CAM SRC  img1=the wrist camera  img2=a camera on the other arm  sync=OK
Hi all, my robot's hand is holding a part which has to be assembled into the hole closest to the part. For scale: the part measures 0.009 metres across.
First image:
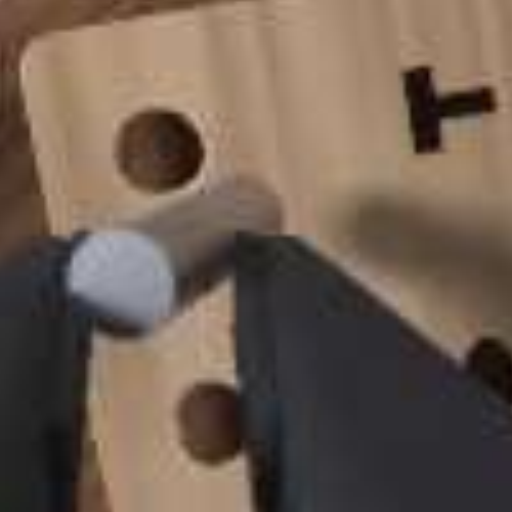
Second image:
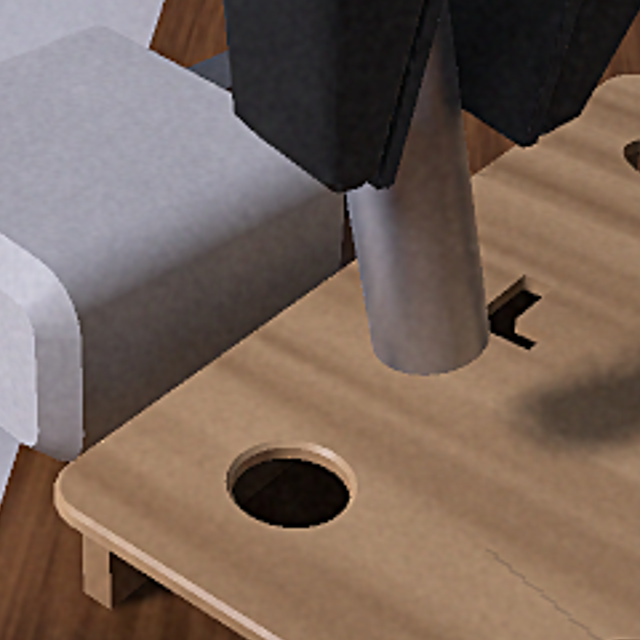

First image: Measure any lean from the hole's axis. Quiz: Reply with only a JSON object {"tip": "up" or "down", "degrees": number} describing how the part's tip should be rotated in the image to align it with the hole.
{"tip": "up", "degrees": 6}
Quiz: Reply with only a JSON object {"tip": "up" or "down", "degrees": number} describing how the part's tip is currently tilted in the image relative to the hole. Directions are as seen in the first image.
{"tip": "down", "degrees": 6}
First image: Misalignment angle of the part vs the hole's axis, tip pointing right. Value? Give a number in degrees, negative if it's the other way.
10
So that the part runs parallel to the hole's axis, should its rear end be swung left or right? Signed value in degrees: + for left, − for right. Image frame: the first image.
-10
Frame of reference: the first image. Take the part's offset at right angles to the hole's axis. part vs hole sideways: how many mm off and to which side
10.0 mm, right
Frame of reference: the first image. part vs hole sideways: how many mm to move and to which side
10.0 mm, left
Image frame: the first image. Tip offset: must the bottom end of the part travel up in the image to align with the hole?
yes
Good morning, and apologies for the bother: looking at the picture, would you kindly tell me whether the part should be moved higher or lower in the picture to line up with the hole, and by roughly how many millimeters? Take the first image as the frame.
Higher, by 3.9 mm
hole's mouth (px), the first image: [160, 152]
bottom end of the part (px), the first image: [242, 218]
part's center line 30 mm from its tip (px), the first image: [151, 268]
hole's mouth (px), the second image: [291, 482]
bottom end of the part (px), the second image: [430, 336]
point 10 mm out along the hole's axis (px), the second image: [297, 382]
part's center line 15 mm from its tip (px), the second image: [406, 175]
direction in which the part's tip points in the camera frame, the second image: [0.20, 0.82, 0.53]
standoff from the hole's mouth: 12.1 mm
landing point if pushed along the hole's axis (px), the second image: [418, 458]
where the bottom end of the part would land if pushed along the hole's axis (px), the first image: [251, 190]
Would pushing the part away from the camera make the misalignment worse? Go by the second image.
Yes
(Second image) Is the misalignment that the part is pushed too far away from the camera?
Yes
